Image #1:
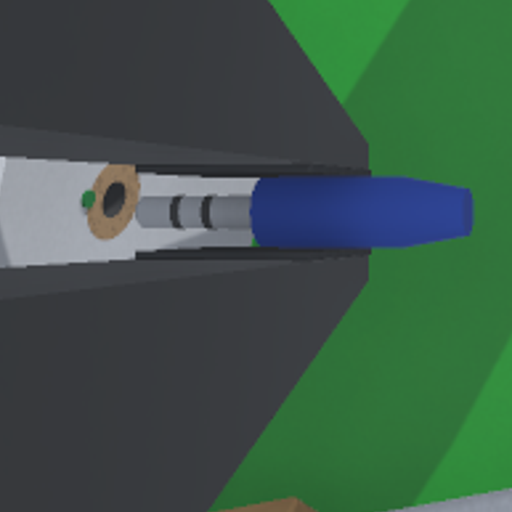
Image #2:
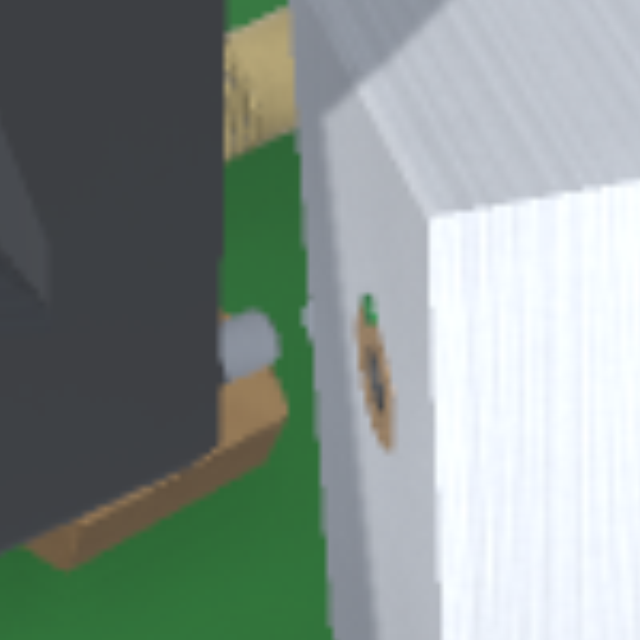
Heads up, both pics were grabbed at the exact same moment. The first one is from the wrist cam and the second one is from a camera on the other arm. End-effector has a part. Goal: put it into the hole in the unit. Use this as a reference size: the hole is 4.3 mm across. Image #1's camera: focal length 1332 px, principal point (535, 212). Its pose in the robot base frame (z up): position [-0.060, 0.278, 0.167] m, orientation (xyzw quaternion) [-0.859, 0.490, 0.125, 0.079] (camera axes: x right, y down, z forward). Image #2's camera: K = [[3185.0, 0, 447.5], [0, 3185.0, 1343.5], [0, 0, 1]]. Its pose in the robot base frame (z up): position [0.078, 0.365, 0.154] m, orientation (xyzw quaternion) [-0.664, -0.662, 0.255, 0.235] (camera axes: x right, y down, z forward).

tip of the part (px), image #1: (140, 212)
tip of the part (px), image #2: (270, 332)
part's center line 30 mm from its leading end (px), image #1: (411, 212)
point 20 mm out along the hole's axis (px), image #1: (269, 244)
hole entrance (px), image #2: (375, 378)
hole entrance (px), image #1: (113, 199)
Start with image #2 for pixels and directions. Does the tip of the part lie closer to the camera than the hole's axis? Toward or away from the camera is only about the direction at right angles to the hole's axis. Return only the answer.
yes
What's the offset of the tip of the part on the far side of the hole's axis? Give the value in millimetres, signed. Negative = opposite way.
-3
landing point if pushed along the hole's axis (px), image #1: (88, 197)
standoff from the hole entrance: 7 mm
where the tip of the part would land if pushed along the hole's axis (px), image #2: (373, 314)
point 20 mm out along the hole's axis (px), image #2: (72, 434)
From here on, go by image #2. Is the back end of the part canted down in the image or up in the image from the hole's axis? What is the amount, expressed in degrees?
down, 13°
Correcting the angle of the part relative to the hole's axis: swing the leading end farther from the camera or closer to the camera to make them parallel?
closer
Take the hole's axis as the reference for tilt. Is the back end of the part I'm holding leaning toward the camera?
Yes.
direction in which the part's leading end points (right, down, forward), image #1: [-0.98, 0.00, 0.19]
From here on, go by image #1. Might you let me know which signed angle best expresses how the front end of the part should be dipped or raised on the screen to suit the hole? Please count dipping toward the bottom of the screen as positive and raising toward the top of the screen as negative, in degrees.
-15°
